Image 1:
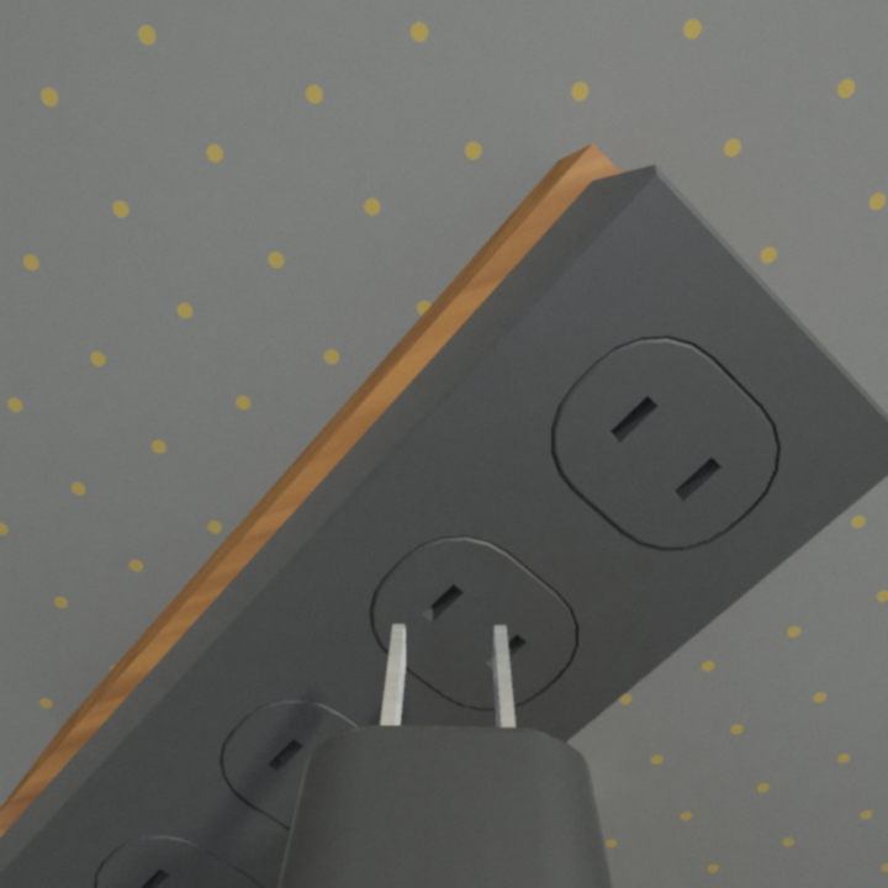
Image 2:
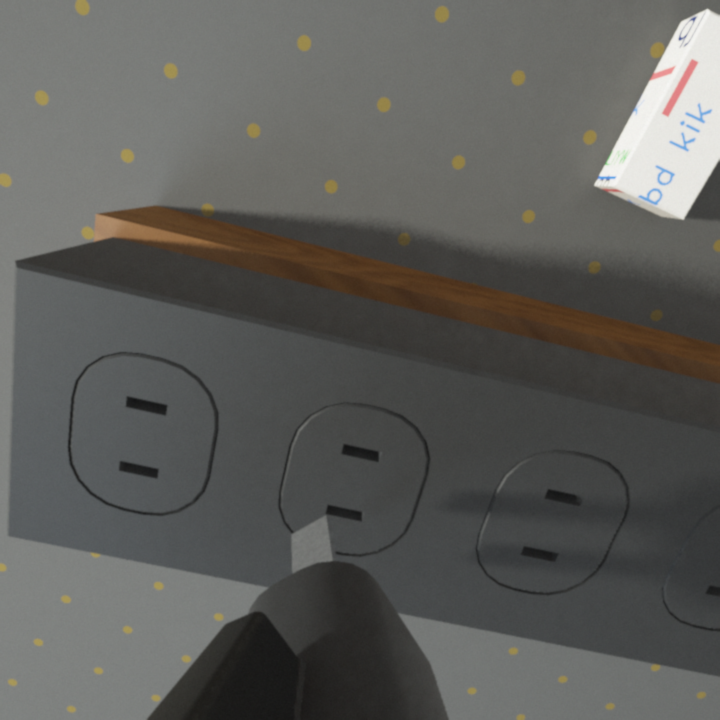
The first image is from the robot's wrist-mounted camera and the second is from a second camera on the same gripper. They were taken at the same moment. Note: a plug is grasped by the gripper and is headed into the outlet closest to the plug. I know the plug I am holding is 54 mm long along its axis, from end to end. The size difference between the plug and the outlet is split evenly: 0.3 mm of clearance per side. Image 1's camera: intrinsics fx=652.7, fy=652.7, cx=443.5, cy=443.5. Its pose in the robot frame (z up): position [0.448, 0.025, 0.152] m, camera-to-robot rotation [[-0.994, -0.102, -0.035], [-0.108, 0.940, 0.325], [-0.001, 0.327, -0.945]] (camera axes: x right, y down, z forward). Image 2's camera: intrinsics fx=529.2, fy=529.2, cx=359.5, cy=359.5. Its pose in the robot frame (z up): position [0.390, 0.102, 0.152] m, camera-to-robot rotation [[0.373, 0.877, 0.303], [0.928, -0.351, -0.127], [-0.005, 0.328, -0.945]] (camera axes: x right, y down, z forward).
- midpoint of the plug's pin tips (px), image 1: (449, 641)
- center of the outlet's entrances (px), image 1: (474, 628)
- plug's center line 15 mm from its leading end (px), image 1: (447, 743)
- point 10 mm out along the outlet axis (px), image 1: (478, 673)
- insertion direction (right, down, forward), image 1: [0.00, -0.33, 0.95]
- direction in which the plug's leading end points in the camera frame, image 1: [0.02, -0.47, 0.88]
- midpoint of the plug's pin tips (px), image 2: (330, 555)
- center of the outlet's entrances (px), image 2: (353, 483)
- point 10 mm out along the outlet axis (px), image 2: (351, 518)
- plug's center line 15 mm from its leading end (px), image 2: (340, 624)
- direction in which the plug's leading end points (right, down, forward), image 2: [-0.14, -0.27, 0.95]
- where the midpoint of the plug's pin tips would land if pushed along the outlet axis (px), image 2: (334, 513)
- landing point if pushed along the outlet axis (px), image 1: (448, 592)
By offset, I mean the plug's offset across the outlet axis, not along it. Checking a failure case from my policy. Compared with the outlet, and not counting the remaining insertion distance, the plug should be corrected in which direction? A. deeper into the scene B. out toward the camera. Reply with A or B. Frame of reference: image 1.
A
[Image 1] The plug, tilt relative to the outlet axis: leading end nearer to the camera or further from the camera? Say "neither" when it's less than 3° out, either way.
nearer
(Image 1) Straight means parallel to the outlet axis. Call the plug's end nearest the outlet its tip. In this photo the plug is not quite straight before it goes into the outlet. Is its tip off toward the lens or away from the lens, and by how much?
Toward the lens, 8.8°
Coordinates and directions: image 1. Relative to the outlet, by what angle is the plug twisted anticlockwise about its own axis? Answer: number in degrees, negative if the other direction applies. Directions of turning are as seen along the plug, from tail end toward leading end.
+41.7
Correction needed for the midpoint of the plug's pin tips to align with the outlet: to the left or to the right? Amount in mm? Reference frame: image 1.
3.6 mm right
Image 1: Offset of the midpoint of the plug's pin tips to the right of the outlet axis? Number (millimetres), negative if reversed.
-3.6
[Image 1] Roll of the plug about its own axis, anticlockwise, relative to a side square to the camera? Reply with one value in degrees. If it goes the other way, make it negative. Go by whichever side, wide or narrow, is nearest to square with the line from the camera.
+0.4
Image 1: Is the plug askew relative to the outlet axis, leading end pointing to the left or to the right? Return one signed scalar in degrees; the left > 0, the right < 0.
-1.5
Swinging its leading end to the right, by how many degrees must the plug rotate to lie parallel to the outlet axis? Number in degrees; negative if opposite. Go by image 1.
-1.5
